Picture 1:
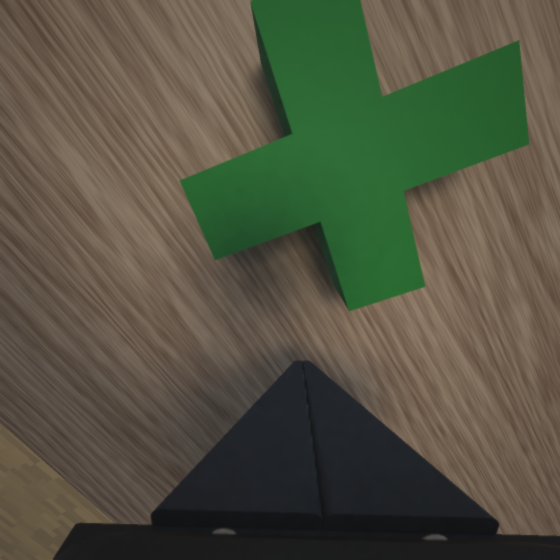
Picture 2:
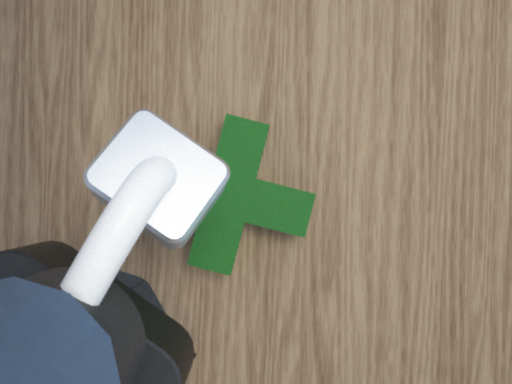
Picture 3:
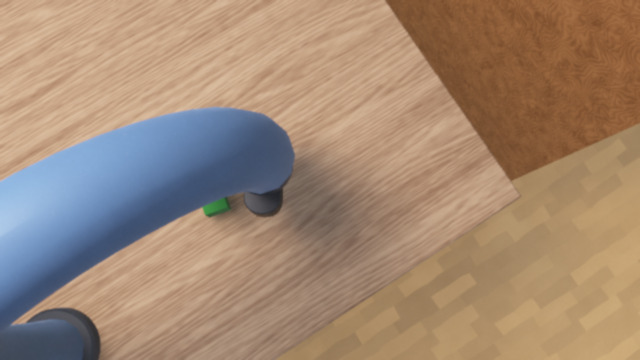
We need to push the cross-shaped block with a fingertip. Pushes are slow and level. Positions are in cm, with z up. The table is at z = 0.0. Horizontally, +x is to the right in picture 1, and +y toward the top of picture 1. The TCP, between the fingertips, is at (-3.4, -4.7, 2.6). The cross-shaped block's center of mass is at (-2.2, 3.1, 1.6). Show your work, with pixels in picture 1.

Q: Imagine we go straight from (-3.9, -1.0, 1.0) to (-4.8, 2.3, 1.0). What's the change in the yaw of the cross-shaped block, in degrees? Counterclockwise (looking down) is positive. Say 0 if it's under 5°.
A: Center of mass: (339, 169)
Path: (290, 274) to (267, 195)
Looking along the push, its line passes 2.8 cm left of the center of mass.
Pushing on the left turns it clockwise.
Answer: -23
